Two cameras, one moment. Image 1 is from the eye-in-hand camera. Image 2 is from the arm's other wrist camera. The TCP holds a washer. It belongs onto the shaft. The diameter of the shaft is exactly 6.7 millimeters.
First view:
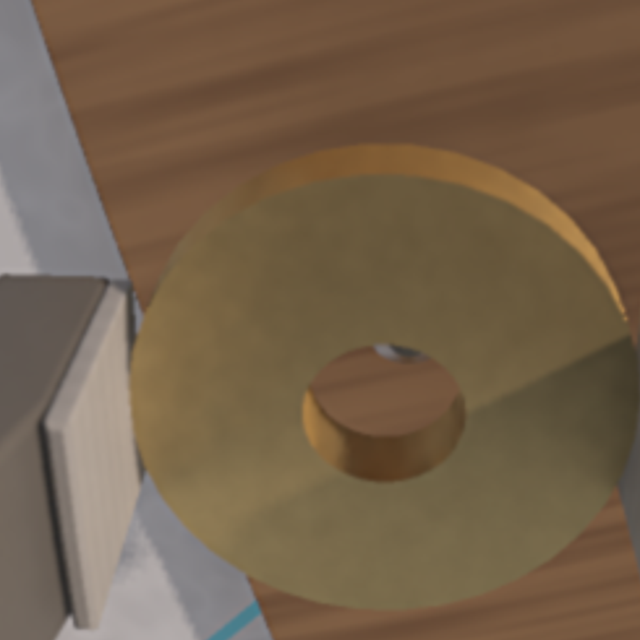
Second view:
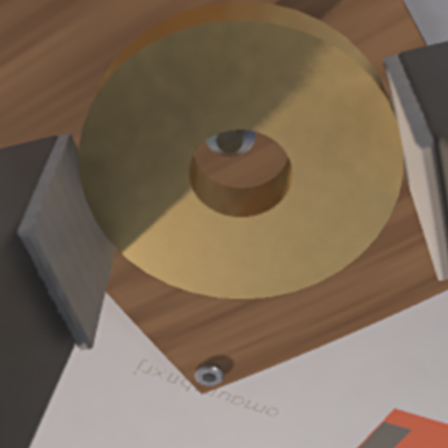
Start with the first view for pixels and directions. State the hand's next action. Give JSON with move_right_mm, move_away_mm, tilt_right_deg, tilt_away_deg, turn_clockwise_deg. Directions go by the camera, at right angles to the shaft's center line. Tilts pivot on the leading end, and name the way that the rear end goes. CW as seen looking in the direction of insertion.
{"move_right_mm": 1.9, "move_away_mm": -0.9, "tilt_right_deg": 0, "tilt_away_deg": 0, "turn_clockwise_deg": 0}
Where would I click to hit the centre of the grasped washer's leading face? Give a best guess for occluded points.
(385, 372)
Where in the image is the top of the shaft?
(408, 338)
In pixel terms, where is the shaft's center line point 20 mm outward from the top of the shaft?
(411, 479)
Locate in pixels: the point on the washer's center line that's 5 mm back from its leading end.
(384, 405)
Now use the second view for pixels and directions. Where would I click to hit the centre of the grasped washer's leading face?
(241, 147)
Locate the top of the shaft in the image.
(229, 141)
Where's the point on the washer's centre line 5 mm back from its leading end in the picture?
(240, 168)
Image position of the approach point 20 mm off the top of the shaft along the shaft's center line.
(225, 233)
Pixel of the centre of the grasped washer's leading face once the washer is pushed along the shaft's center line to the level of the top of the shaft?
(241, 131)
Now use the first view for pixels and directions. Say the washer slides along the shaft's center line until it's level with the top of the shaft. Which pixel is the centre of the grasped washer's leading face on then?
(385, 348)
